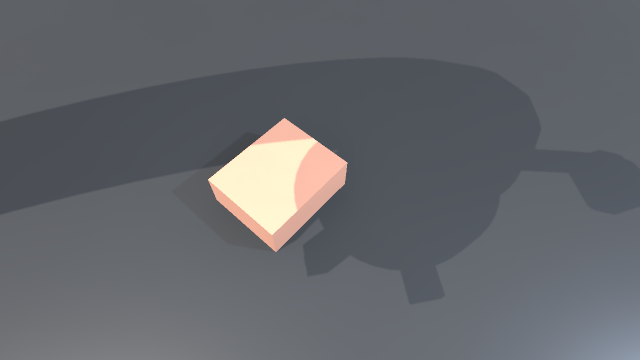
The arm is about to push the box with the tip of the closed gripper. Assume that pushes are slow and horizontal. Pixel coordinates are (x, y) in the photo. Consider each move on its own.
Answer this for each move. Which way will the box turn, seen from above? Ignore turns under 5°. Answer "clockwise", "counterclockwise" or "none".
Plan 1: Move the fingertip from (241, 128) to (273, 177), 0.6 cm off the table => none
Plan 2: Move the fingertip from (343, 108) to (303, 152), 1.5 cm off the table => none
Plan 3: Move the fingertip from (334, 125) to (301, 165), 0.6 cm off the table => none
